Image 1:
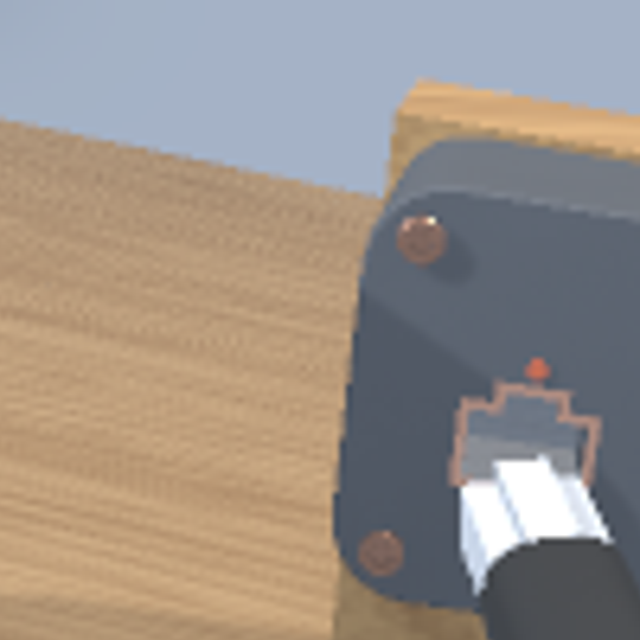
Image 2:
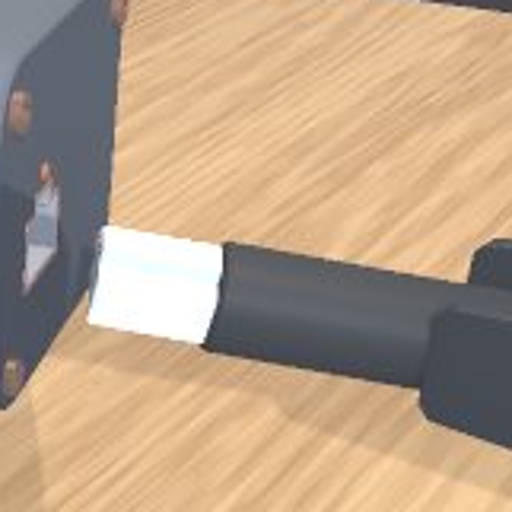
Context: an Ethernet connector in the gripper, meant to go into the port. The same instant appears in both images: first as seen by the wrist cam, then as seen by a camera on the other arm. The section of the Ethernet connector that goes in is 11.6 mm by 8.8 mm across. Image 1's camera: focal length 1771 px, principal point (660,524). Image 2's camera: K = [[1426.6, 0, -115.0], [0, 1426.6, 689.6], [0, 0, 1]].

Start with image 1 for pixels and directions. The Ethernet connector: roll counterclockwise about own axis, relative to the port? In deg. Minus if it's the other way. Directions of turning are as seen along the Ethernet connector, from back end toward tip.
8

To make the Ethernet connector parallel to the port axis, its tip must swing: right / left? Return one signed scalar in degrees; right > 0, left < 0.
13

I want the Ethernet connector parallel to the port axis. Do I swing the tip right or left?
Right

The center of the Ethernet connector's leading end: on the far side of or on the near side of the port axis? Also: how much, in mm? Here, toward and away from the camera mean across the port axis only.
Far side, 3.7 mm

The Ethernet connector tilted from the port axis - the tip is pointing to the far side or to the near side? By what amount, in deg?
Near side, 11°

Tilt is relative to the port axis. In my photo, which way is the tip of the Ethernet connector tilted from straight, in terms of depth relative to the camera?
Toward the camera
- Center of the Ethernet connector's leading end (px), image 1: (518,508)
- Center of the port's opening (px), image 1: (524,451)
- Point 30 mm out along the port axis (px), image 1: (520,554)
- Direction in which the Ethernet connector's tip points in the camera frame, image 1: [-0.28, -0.50, 0.82]
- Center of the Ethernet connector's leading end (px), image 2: (94,274)
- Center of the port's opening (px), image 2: (41,239)
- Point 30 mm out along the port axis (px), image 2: (281,269)
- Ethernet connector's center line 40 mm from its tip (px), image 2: (405,330)
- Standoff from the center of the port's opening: 7.1 mm
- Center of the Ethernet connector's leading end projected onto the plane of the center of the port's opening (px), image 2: (40,267)
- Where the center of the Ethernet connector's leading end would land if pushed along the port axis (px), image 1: (519,486)

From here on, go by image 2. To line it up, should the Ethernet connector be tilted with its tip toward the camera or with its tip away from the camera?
Tilt it 17° with its tip away from the camera.

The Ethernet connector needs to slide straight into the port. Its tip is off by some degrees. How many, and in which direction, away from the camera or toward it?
17 degrees, toward the camera.

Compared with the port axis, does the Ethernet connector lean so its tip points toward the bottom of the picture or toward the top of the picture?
Up

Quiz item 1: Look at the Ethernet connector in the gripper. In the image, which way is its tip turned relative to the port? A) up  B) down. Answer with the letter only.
A
